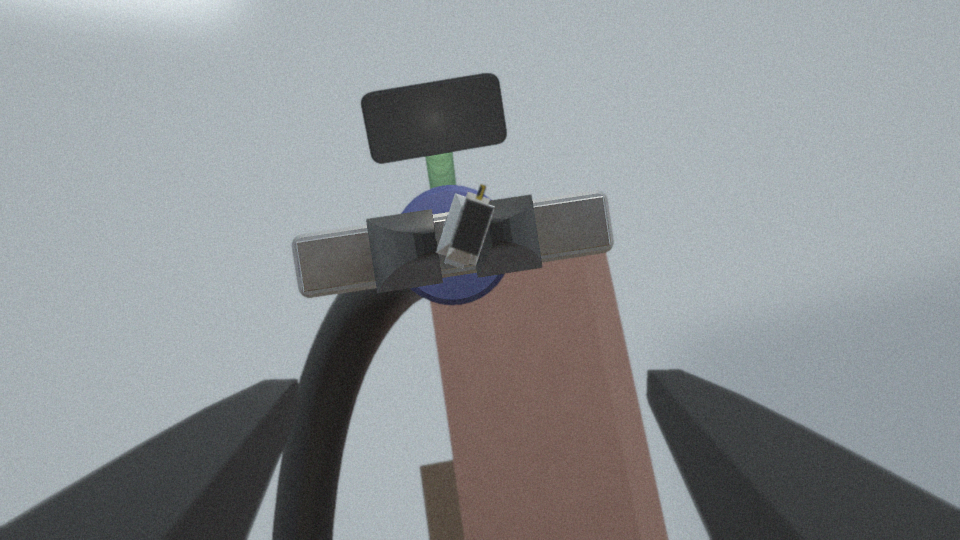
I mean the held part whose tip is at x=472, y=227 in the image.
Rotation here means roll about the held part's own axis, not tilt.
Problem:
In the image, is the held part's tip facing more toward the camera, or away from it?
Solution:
Toward
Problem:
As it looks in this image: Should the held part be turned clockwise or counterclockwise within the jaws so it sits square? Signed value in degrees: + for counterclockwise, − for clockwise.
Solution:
27
